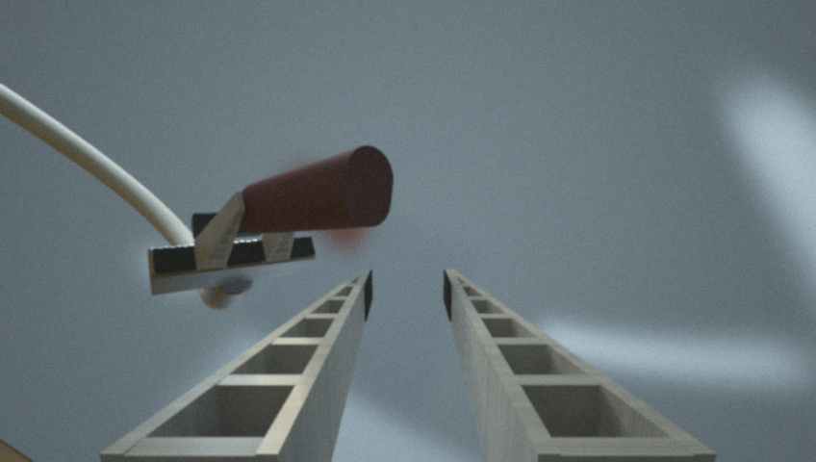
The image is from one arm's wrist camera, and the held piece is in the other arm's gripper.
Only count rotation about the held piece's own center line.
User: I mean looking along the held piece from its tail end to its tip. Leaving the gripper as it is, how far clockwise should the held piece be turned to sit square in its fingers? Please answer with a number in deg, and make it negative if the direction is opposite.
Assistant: +13
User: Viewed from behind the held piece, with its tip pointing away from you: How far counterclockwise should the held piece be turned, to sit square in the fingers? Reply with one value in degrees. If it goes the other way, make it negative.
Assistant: -13
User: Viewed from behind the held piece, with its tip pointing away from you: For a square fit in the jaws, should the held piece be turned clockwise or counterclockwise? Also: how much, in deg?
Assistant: Clockwise, 13 degrees
